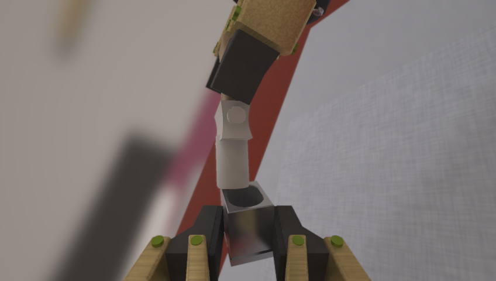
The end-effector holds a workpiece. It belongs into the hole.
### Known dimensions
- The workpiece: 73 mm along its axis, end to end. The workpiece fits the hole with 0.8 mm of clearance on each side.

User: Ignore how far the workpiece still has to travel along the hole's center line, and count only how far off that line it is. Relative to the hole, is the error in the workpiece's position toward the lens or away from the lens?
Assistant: Away from the lens
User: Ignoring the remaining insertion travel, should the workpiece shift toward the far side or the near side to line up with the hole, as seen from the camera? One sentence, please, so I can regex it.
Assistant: It should shift toward the near side.
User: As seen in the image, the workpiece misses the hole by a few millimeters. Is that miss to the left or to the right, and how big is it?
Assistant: To the left, 5.6 mm
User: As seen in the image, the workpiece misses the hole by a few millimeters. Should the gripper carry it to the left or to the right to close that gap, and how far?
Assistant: To the right, 5.6 mm
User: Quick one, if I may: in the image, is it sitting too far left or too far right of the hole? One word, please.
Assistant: left
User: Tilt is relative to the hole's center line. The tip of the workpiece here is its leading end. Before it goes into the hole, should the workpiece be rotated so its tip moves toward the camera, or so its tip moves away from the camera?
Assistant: It should be rotated so its tip moves away from the camera.
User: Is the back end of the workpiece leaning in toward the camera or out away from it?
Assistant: away
